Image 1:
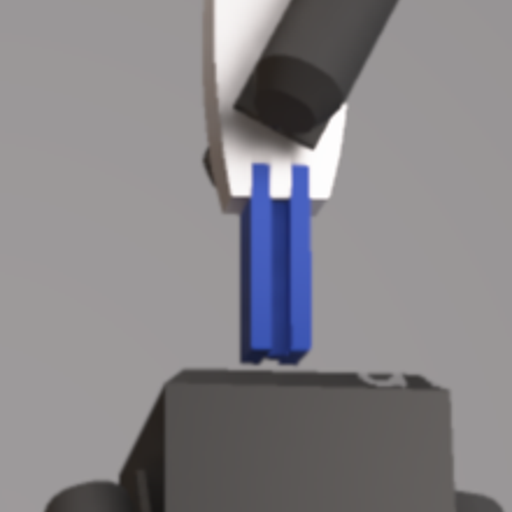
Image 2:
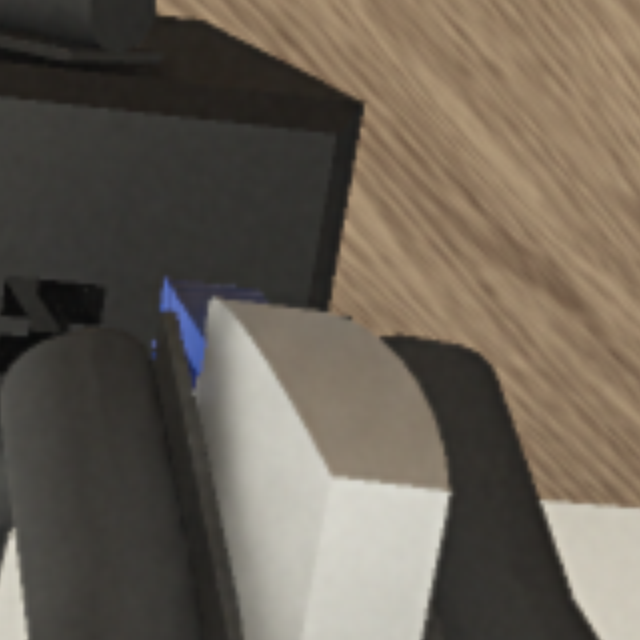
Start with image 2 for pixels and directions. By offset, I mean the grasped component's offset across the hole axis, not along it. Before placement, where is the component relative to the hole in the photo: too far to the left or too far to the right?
It's too far to the right.
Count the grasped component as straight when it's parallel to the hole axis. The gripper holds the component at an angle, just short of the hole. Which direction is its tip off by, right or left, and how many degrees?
Right, 3 degrees
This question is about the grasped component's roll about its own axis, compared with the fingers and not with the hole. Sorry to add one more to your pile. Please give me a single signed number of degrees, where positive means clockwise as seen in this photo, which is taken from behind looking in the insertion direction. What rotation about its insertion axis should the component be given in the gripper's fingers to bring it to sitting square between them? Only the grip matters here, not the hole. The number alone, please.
-5
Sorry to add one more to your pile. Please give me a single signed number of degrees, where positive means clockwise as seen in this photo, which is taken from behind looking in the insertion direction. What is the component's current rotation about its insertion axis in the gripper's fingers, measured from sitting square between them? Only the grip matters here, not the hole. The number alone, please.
5
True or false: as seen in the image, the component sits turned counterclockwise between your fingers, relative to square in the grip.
False
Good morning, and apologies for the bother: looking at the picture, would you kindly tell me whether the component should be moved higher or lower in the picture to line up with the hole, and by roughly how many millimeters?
Lower, by 1.6 mm
